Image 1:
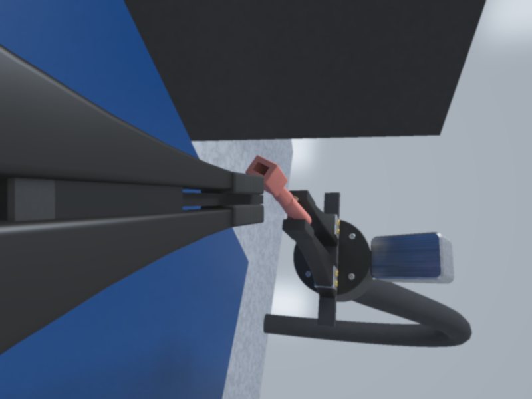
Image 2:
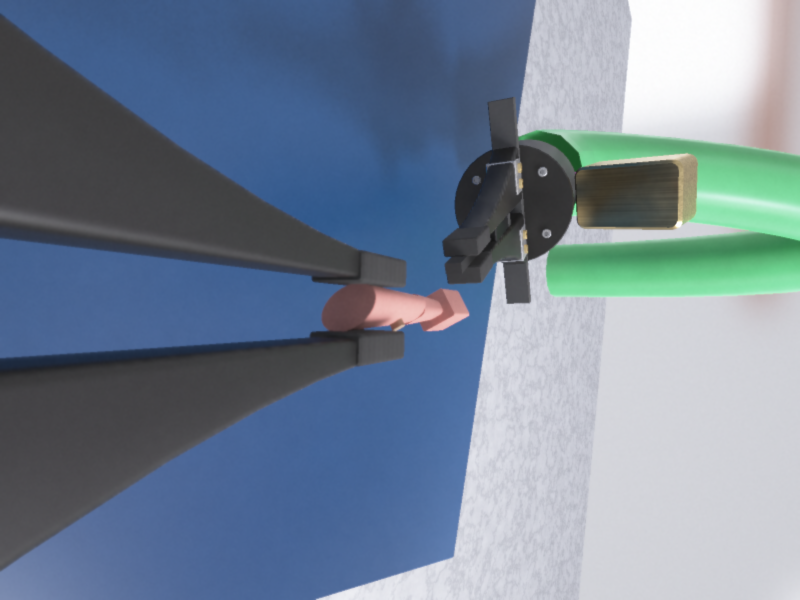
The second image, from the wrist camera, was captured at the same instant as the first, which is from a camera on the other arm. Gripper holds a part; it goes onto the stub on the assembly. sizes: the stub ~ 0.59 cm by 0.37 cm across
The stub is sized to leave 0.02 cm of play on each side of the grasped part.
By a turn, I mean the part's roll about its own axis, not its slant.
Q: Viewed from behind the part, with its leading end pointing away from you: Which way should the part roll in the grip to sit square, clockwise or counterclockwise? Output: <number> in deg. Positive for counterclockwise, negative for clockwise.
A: -29
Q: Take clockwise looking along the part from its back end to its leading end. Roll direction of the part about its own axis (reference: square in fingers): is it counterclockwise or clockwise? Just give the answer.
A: Counterclockwise
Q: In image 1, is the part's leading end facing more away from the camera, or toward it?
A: Toward
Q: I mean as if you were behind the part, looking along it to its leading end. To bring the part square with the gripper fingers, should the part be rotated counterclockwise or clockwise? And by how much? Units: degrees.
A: 29 deg clockwise
